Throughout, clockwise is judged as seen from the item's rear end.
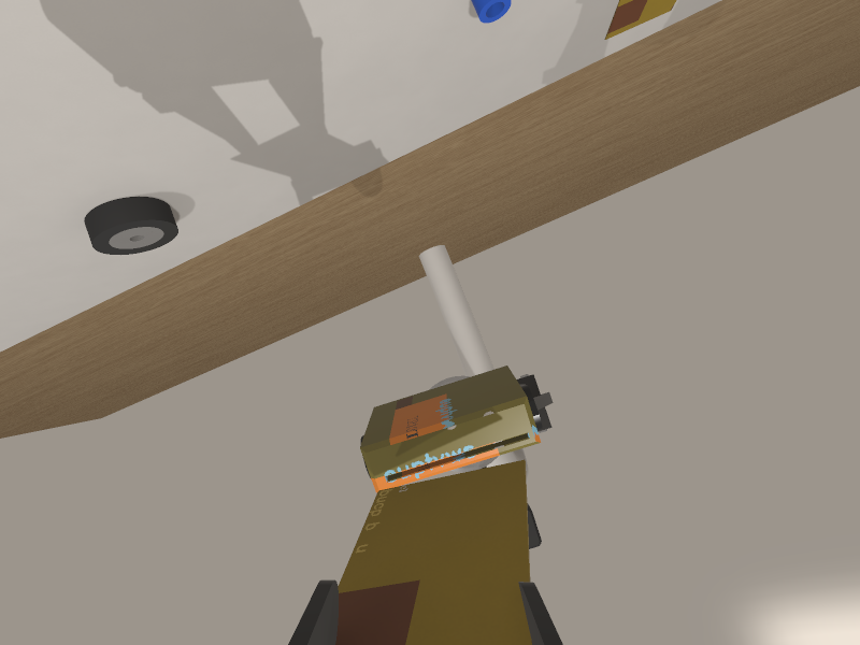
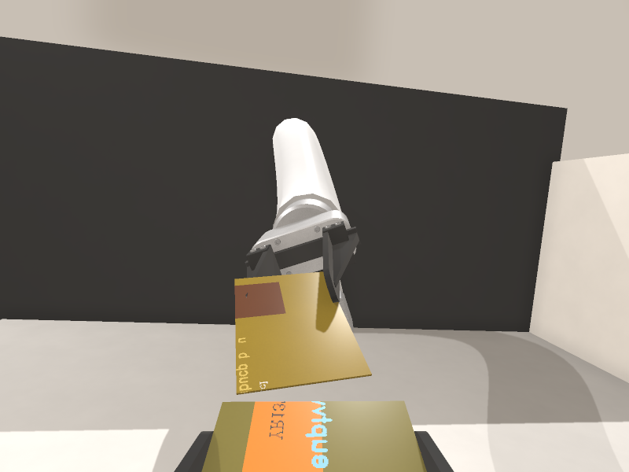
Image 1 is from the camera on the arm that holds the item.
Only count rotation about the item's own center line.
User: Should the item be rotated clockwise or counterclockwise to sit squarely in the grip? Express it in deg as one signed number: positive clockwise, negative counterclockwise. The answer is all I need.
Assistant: +20
